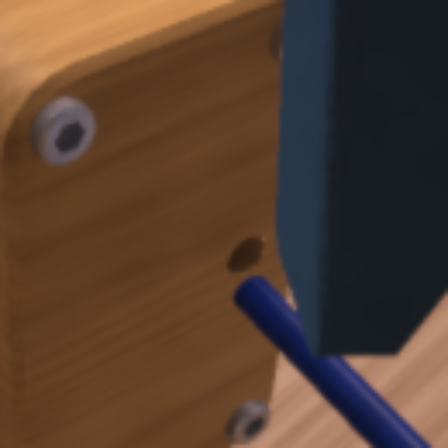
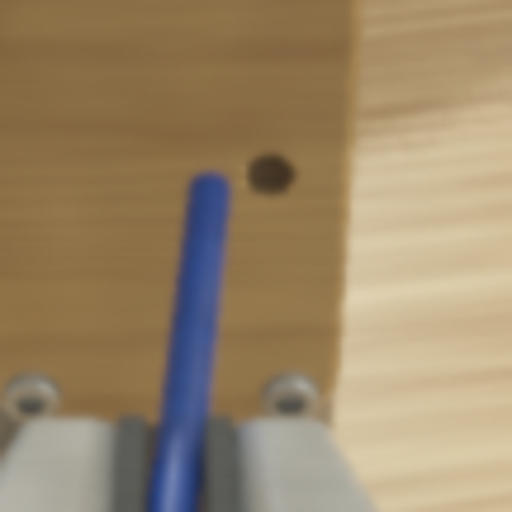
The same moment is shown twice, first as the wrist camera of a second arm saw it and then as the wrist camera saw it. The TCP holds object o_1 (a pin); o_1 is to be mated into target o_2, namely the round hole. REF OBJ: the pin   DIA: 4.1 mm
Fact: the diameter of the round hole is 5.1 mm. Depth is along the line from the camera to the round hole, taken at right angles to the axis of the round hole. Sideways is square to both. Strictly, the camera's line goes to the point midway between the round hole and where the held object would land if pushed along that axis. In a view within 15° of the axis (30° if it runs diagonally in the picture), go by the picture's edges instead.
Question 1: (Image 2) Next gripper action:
Tilt the pin's tail end 4.7 degrees right, pivoting on its tip. Shift the pin 6 mm right and 4 mm away from the camera. Then slide it straight in.
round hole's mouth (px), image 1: (246, 256)
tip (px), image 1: (249, 291)
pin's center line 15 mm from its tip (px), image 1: (337, 381)
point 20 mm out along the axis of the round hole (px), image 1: (370, 361)
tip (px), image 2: (209, 189)
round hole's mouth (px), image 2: (270, 176)
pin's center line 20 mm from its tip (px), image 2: (194, 324)
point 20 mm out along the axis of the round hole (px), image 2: (280, 302)
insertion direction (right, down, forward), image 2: [0.00, -0.52, 0.85]
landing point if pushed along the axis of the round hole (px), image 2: (208, 145)
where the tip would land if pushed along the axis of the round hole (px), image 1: (204, 251)
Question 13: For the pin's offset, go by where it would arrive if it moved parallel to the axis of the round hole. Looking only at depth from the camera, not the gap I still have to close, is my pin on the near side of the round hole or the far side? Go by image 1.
It's on the near side.
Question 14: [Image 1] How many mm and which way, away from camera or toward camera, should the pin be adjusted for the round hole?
7 mm away from the camera.
